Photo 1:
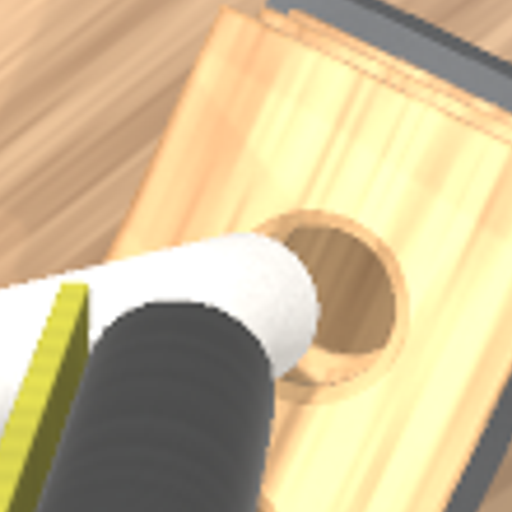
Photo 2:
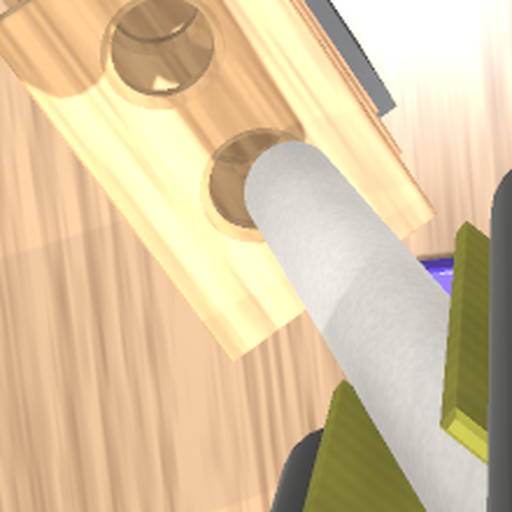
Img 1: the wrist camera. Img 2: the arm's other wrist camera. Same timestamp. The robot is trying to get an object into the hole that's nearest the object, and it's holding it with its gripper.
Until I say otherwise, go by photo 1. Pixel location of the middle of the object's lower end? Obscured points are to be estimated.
(248, 307)

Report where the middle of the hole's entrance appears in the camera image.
(312, 308)

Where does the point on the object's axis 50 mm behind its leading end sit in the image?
(24, 382)

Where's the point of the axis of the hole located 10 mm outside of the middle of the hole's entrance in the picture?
(296, 320)

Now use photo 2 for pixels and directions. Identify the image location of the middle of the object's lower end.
(289, 186)

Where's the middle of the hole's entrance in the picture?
(260, 185)

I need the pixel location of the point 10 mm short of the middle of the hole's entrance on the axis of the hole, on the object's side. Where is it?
(269, 217)

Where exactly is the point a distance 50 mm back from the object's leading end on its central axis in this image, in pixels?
(394, 330)

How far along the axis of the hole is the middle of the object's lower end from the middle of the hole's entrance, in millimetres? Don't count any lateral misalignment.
8 mm

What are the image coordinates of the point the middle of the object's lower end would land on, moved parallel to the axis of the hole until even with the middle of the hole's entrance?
(280, 162)

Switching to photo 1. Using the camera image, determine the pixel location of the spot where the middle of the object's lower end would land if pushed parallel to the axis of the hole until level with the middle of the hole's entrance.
(263, 298)

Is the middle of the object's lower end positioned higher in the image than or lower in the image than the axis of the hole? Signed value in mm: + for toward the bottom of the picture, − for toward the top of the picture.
-1

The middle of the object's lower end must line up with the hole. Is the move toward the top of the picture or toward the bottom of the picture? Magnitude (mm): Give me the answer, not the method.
Down, 1 mm

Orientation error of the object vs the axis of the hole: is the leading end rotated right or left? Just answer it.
Right

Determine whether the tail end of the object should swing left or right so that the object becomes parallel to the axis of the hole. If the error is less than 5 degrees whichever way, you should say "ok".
Right

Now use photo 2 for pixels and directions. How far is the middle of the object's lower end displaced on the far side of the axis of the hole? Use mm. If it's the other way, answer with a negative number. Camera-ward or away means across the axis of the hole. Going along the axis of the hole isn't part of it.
-2

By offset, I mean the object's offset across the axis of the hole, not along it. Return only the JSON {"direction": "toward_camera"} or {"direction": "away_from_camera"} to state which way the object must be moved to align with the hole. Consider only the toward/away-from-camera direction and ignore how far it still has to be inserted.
{"direction": "away_from_camera"}
